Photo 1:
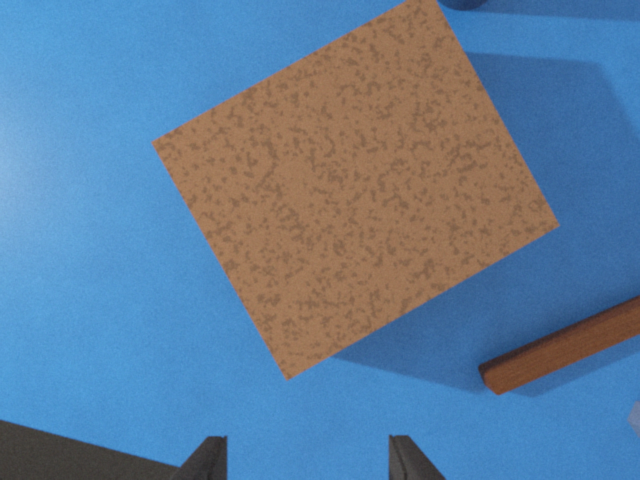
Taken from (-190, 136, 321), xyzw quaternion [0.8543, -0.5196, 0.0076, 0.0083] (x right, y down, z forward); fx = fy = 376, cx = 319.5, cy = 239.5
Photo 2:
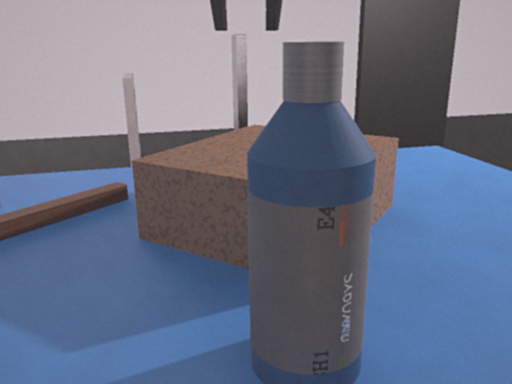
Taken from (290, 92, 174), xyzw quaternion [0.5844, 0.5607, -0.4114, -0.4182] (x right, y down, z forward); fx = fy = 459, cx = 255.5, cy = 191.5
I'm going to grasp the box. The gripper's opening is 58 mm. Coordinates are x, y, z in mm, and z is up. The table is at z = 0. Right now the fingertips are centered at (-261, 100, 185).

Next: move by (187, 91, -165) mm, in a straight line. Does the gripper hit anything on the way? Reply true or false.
true

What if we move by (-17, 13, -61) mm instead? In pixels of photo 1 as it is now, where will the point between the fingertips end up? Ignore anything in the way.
(271, 408)

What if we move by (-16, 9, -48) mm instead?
(278, 421)

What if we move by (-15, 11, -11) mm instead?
(266, 463)

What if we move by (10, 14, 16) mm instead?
(282, 441)

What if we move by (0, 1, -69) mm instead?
(308, 383)

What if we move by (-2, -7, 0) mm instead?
(323, 472)
